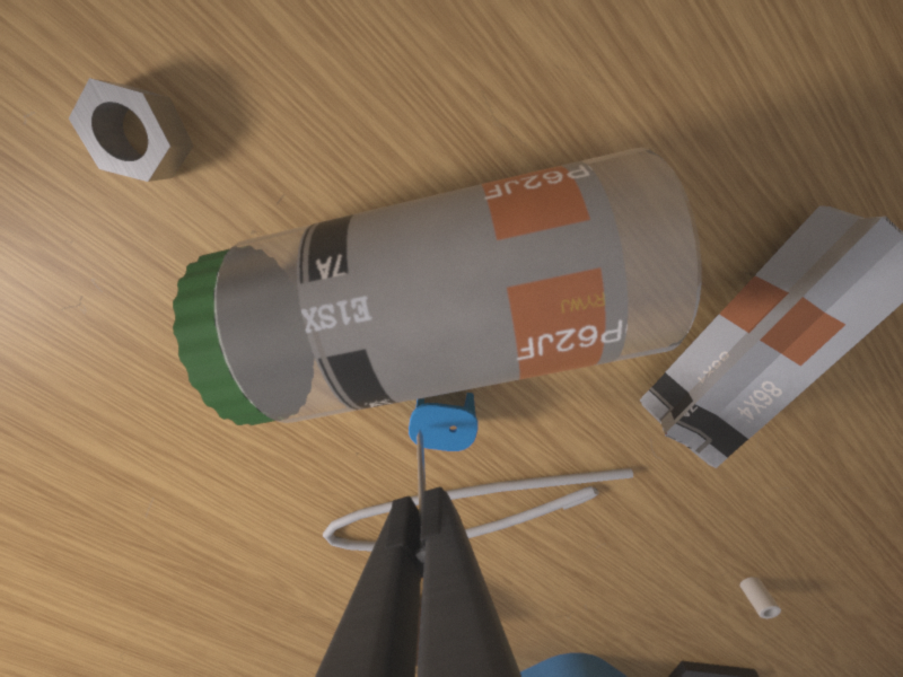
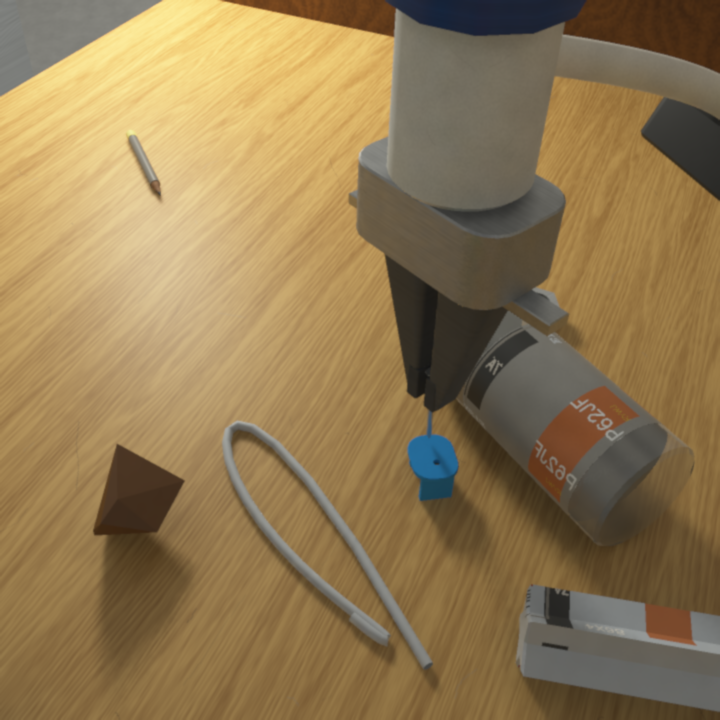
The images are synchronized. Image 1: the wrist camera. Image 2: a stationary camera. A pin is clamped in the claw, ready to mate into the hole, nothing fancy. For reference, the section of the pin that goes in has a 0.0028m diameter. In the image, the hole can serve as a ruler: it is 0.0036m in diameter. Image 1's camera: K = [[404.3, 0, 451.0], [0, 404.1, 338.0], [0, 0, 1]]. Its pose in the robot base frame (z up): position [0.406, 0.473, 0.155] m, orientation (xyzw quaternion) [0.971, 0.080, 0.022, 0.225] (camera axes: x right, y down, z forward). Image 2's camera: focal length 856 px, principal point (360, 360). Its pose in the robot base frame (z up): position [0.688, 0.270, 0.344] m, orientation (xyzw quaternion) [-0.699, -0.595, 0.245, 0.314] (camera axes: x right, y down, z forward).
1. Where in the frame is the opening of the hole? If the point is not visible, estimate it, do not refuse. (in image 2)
(436, 462)
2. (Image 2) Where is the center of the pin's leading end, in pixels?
(428, 438)
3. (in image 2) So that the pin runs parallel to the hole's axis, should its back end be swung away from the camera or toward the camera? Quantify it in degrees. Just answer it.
7° away
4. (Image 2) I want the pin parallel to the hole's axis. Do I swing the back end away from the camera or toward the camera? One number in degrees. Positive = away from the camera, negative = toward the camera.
7
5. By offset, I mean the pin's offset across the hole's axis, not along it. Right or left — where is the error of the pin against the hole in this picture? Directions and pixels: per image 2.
Left
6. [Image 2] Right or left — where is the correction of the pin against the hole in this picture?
Right
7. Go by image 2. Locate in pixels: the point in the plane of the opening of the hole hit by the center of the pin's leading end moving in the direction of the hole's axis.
(428, 441)
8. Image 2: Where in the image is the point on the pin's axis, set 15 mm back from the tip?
(429, 421)
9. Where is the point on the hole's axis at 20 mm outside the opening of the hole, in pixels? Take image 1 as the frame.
(453, 463)
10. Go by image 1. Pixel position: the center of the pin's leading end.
(419, 429)
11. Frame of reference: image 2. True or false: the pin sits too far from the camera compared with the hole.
True
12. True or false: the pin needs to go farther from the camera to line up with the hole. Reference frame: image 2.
False
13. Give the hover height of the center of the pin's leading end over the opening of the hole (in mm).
2.0
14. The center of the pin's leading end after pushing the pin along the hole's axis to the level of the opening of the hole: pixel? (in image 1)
(420, 426)
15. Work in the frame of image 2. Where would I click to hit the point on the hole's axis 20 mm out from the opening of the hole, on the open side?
(440, 435)
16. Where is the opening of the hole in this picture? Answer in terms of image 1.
(453, 429)
